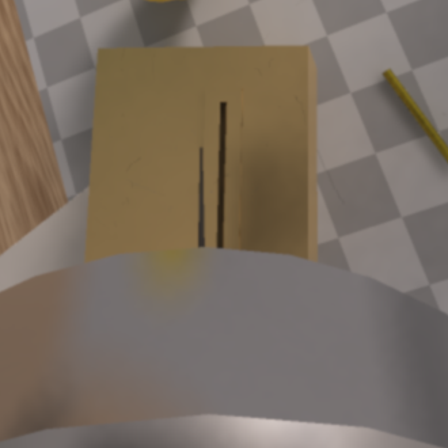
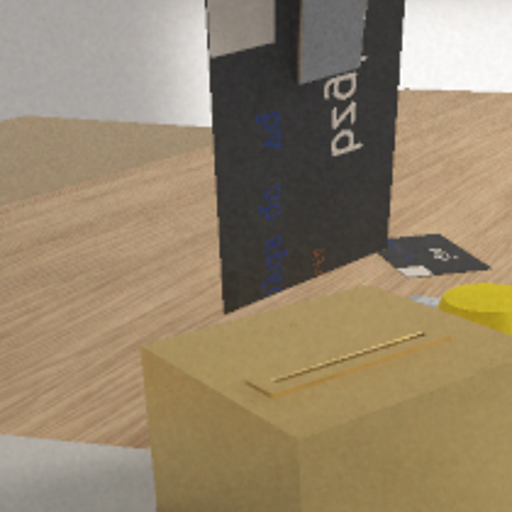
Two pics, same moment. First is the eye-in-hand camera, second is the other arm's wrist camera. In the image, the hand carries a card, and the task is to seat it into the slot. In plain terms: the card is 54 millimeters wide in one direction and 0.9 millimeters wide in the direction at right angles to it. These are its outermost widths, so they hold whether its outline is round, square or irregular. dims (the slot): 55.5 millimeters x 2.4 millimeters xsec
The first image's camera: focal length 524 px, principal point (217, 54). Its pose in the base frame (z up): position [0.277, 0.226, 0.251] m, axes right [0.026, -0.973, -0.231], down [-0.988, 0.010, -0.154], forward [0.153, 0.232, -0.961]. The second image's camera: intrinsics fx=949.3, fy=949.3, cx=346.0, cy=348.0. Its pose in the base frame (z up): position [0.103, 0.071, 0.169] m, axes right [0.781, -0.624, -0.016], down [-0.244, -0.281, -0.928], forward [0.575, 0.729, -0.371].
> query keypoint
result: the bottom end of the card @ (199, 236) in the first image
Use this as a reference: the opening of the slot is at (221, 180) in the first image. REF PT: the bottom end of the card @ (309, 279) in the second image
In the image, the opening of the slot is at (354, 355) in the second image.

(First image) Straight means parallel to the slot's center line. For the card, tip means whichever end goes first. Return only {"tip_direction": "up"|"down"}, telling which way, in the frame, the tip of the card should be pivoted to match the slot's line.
{"tip_direction": "down"}

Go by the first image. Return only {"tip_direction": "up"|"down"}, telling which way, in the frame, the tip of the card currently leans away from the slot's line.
{"tip_direction": "up"}

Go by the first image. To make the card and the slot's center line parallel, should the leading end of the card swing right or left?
Right

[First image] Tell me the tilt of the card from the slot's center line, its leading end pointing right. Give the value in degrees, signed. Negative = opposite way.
-15

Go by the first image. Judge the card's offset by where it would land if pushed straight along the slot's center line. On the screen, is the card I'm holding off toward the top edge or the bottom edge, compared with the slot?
bottom

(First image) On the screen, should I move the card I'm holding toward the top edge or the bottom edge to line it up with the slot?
top

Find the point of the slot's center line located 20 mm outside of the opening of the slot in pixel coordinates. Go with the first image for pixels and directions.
(207, 184)

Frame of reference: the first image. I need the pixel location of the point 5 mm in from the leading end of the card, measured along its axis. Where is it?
(199, 242)

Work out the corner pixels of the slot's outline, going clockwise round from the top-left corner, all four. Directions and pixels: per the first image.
(219, 101), (226, 101), (222, 262), (215, 261)

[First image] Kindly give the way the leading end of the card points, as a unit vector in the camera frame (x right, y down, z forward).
[-0.03, 0.01, 1.00]

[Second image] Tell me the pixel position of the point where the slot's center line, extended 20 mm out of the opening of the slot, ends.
(353, 289)

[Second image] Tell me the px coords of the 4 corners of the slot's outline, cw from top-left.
(272, 379), (421, 332), (427, 334), (277, 382)

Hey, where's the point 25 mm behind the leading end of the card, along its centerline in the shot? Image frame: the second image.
(310, 198)

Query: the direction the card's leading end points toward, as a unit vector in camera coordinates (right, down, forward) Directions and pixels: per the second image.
[-0.03, 0.78, 0.63]

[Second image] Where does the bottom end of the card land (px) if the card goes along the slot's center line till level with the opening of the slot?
(312, 368)

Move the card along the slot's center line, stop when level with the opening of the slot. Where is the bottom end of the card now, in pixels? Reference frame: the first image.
(219, 223)

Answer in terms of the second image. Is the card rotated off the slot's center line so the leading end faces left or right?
Left

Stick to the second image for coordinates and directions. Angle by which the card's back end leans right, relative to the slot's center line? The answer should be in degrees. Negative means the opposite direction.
3

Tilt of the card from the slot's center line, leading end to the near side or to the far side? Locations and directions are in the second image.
Far side
